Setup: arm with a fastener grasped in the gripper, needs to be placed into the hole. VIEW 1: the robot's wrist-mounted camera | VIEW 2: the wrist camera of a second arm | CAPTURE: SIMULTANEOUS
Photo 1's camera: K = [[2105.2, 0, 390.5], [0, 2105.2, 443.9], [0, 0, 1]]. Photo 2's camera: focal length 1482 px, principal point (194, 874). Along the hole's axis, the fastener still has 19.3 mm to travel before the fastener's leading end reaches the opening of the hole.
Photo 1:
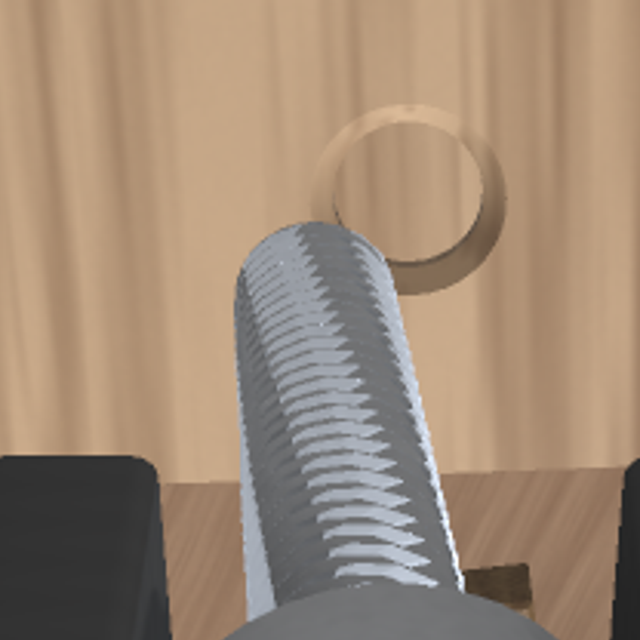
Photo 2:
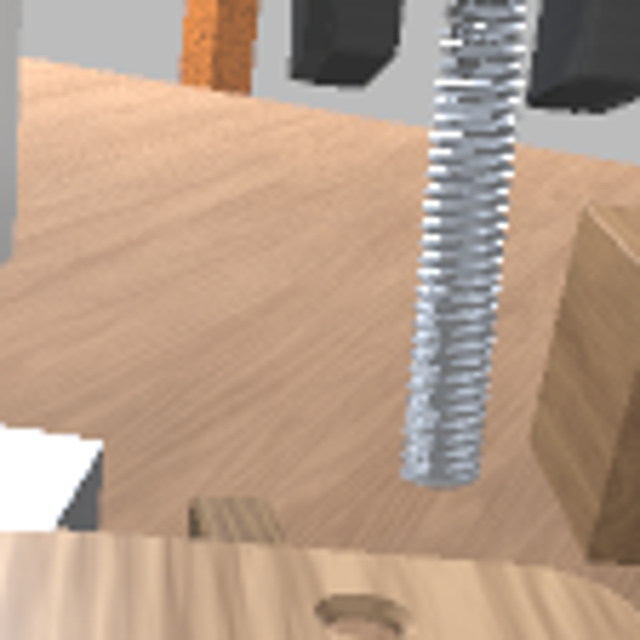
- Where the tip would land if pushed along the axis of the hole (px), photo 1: (322, 208)
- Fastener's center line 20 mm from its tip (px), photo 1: (332, 434)
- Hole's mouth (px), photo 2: (366, 616)
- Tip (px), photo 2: (439, 476)
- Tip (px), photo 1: (313, 294)
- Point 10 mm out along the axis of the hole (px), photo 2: (378, 544)
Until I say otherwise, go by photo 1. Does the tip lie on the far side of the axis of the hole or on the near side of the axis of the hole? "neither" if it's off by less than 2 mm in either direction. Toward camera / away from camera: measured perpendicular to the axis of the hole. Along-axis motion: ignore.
neither
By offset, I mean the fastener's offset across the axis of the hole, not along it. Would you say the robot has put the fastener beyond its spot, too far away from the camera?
Yes
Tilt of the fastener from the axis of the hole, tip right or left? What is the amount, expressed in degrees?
5° left
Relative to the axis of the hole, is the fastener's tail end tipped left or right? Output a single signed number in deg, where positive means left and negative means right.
-5
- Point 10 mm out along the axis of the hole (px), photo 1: (409, 242)
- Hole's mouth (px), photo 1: (408, 201)
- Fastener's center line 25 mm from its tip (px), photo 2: (460, 260)
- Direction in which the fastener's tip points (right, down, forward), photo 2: [-0.01, 0.85, 0.53]
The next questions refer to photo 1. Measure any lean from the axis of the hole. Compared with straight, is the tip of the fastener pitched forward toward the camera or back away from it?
The tip is pitched forward toward the camera.
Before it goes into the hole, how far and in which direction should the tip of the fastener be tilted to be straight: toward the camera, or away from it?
4° away from the camera
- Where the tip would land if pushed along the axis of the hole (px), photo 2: (410, 619)
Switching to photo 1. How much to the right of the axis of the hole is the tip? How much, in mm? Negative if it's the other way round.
-6
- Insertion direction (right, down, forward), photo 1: [0.00, -0.38, 0.93]
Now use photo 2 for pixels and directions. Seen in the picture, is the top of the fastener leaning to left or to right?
left
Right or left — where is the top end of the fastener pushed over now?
It is pushed over to the left.
